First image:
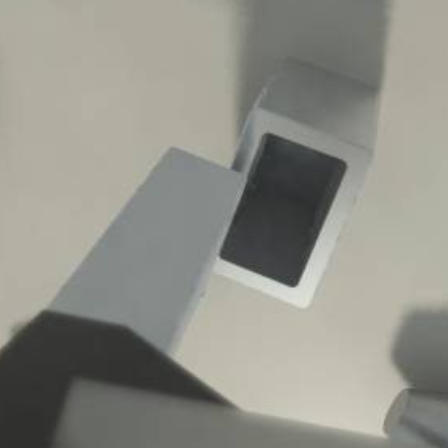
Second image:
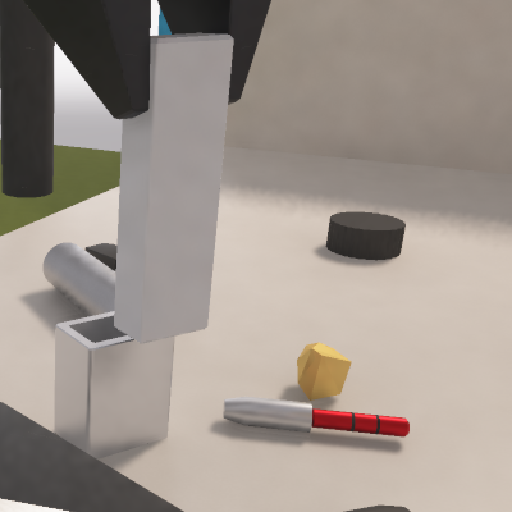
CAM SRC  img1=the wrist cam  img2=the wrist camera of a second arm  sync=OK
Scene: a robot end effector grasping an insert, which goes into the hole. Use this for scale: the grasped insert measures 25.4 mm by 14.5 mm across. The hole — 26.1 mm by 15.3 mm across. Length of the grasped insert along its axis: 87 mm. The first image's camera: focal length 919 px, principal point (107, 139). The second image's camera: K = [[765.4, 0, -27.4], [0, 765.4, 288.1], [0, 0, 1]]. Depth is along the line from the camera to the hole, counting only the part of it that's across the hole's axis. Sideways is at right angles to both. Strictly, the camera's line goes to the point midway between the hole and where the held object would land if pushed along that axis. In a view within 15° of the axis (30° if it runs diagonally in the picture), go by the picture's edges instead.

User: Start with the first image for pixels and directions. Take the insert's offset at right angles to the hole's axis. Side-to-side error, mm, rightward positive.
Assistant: -14.1 mm

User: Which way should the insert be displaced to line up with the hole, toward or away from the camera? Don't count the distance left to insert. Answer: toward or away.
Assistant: toward

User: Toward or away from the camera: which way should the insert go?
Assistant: Toward the camera
